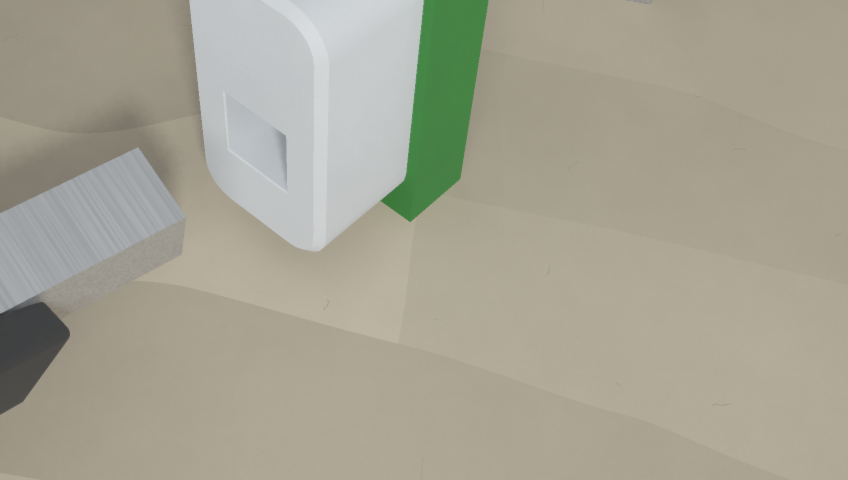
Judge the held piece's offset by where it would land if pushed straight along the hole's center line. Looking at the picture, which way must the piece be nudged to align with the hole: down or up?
Down

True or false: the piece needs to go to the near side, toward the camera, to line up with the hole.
False

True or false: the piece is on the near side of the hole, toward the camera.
True

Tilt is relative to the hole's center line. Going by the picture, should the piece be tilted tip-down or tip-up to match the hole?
tip-up

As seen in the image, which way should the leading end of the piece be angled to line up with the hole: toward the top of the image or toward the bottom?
top

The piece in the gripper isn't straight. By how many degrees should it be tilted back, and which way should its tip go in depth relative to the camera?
7°, tip away from the camera
